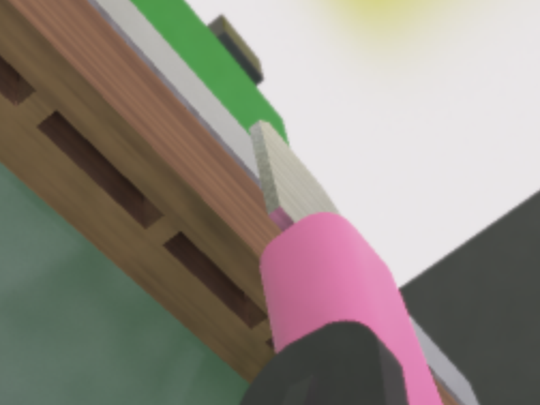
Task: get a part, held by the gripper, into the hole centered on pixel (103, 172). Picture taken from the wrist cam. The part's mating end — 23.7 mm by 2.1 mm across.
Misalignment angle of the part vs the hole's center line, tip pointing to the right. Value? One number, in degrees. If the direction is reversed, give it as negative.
1

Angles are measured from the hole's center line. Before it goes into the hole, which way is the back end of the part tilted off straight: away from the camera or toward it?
The back end is tilted 3° toward the camera.

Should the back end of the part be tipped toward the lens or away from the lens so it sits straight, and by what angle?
Away from the lens, 3°

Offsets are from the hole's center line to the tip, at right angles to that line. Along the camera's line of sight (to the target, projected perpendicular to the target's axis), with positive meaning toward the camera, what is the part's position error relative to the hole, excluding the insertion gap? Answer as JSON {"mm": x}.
{"mm": 2}

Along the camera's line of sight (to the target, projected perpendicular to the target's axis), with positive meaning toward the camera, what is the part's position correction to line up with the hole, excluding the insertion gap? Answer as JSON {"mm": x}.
{"mm": -2}
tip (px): (293, 157)
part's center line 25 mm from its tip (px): (313, 226)
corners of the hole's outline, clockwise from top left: (36, 126), (56, 109), (164, 215), (145, 229)
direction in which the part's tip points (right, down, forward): [-0.19, -0.59, 0.78]
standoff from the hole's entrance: 8 mm
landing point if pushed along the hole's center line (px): (287, 136)
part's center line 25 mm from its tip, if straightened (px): (318, 232)
